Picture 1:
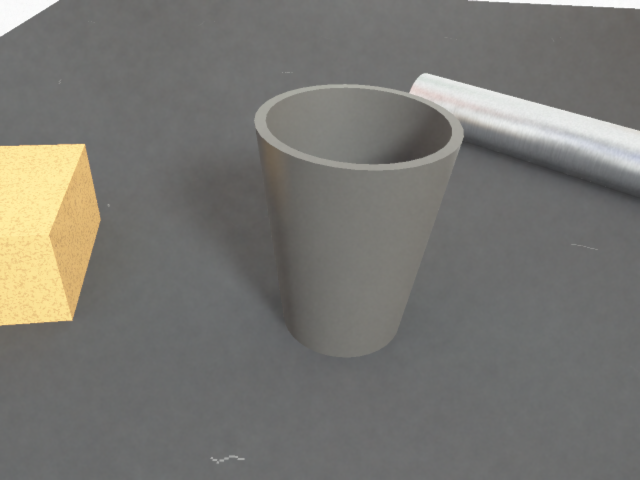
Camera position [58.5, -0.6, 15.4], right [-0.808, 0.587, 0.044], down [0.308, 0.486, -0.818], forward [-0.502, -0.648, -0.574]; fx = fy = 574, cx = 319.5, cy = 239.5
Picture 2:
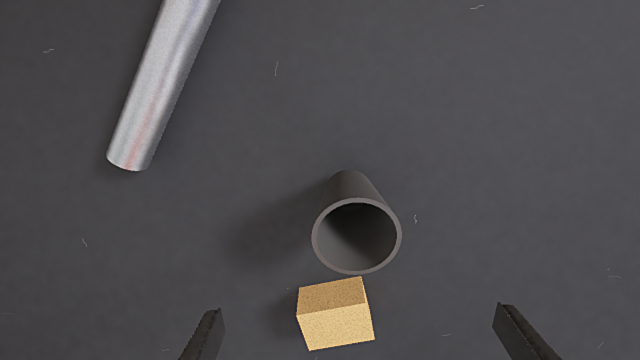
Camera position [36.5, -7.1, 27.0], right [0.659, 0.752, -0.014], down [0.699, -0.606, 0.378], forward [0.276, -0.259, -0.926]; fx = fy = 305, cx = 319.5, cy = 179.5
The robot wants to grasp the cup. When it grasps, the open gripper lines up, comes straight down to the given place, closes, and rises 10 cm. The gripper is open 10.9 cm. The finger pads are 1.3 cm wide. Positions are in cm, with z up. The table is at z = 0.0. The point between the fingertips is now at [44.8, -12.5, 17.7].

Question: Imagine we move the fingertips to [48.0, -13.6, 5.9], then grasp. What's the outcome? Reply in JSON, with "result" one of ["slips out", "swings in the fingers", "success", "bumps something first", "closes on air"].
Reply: {"result": "success"}

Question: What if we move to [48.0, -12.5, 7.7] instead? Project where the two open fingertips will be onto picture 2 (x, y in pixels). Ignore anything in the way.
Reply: [296, 235] and [445, 231]

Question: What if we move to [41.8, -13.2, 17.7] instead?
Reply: [155, 284] and [440, 278]

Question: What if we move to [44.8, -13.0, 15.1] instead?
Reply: [232, 281] and [456, 276]

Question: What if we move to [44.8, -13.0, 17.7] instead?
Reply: [216, 324] and [484, 320]

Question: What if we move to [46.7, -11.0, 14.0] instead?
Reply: [292, 270] and [503, 265]

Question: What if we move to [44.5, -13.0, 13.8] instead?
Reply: [236, 260] and [444, 255]
